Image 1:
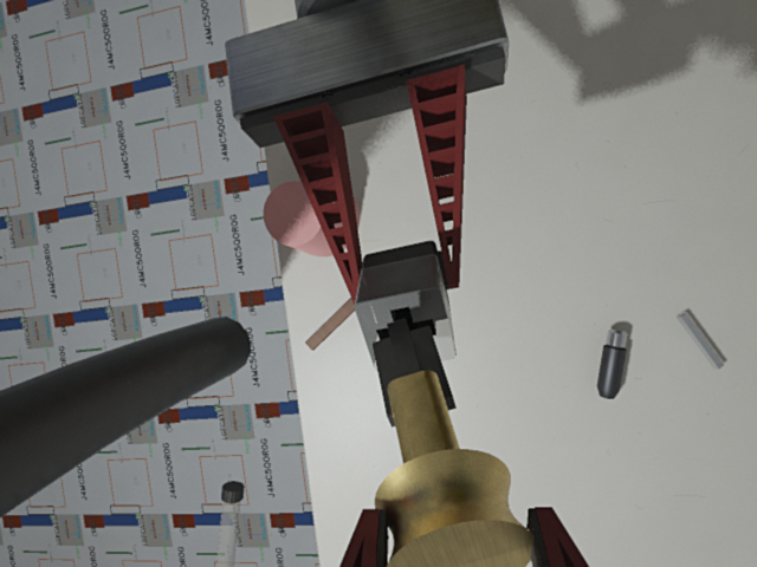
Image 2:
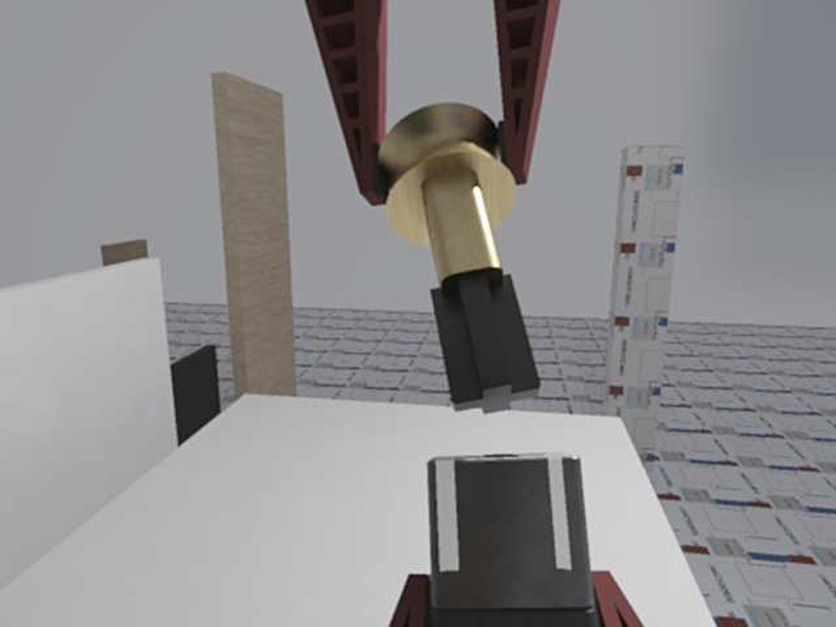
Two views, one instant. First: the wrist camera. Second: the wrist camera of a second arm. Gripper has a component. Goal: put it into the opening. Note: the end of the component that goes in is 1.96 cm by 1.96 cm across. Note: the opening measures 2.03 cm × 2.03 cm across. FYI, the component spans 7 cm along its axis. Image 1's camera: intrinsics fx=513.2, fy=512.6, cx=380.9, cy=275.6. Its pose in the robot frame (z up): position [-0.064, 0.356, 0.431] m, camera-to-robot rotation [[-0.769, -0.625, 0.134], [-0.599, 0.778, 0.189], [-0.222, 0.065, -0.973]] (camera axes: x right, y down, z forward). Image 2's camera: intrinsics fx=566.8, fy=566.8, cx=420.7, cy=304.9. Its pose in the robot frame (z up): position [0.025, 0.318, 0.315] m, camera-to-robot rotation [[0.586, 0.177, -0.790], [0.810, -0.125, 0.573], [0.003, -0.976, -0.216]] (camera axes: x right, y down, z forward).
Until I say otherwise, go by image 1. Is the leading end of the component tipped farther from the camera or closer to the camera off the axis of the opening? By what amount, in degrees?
11.3° closer

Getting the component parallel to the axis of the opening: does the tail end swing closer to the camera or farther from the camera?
closer

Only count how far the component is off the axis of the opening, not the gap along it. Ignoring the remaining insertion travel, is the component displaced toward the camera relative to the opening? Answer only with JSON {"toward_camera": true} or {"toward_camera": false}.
{"toward_camera": true}

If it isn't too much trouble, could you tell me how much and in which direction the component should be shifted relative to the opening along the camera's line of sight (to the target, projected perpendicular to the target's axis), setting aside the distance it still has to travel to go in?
4.9 mm away from the camera

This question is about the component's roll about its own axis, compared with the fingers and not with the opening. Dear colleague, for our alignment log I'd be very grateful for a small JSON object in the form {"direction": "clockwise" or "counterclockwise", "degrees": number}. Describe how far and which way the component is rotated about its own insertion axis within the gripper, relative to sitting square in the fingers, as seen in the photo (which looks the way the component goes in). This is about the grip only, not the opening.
{"direction": "counterclockwise", "degrees": 9.8}

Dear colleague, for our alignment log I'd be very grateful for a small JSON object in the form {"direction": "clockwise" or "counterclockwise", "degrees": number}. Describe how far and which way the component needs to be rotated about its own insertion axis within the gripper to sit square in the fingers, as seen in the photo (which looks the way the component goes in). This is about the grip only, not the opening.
{"direction": "clockwise", "degrees": 9.8}

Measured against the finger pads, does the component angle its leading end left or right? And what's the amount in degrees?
10.9° left

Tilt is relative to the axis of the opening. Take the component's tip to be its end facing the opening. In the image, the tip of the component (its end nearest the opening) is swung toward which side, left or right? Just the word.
left

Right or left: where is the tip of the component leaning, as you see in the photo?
left
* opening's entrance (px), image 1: [406, 332]
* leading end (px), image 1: [402, 339]
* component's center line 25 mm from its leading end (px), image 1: [419, 401]
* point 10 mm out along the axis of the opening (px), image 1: [406, 349]
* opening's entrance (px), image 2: [499, 455]
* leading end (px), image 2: [496, 400]
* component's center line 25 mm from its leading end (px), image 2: [473, 301]
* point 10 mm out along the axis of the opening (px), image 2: [496, 410]
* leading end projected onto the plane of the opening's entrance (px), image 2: [500, 456]
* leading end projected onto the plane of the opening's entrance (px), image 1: [403, 320]

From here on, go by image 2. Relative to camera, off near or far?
Near
